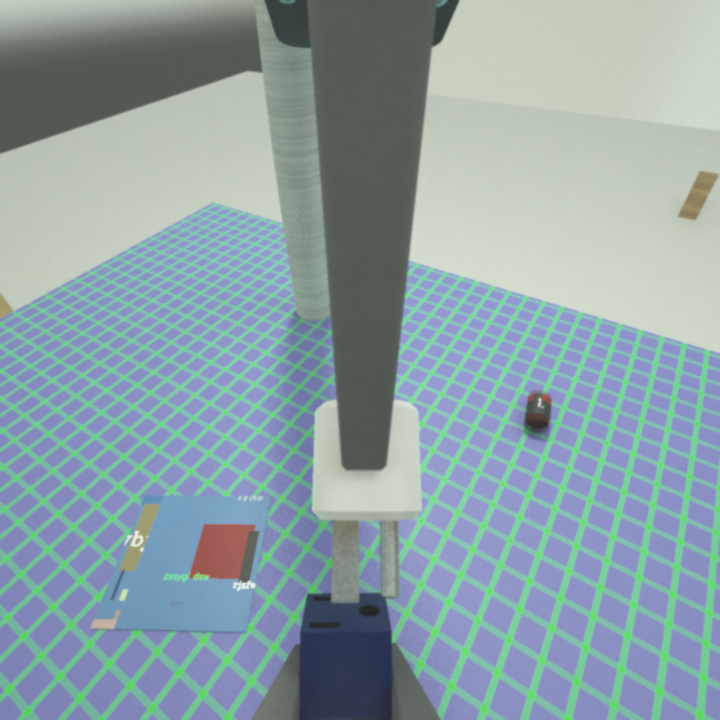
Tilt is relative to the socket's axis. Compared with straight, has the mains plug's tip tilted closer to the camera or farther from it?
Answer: Closer to the camera.

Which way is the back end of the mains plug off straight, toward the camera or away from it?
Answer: Away from the camera, by 15.3°.

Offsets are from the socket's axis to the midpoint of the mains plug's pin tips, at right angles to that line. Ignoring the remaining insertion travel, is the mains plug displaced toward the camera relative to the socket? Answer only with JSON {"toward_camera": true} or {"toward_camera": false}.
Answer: {"toward_camera": true}

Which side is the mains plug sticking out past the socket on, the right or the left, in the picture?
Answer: right

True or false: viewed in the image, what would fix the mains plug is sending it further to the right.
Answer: False
